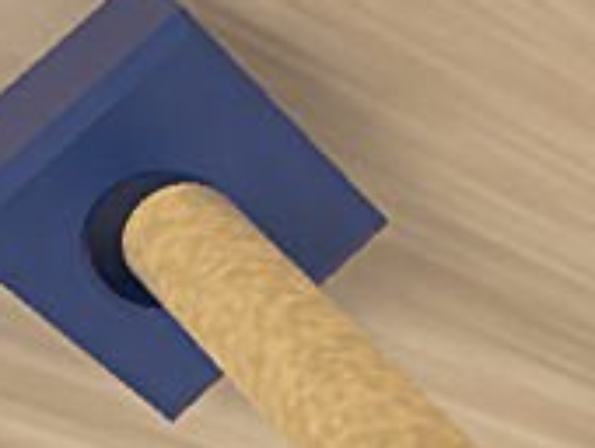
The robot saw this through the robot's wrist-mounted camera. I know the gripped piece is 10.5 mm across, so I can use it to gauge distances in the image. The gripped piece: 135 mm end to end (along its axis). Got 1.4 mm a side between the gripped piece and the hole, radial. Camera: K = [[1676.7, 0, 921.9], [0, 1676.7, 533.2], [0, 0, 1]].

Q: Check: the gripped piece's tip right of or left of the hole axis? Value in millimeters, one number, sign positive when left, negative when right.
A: 0.1
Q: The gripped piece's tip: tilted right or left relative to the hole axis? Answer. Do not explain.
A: Left
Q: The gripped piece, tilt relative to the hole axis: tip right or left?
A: Left
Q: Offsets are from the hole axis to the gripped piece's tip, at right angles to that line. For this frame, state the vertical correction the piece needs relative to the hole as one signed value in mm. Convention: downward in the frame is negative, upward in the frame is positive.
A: -4.5 mm
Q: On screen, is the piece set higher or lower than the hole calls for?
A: higher
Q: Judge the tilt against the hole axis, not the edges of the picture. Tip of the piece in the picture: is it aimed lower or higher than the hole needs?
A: higher
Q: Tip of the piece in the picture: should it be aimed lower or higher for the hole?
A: lower
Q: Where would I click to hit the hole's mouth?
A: [165, 246]
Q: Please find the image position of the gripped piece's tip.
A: [182, 237]
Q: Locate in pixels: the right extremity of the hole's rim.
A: [235, 232]
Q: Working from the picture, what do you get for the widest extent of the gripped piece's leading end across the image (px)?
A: 120
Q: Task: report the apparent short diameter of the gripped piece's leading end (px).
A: 100
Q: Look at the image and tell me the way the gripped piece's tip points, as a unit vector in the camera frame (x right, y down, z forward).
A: [-0.67, -0.55, 0.50]
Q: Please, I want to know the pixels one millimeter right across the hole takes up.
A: 11.0
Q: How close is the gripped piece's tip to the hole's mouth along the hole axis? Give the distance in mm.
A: 11.3 mm
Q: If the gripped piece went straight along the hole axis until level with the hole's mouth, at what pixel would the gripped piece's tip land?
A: [153, 202]
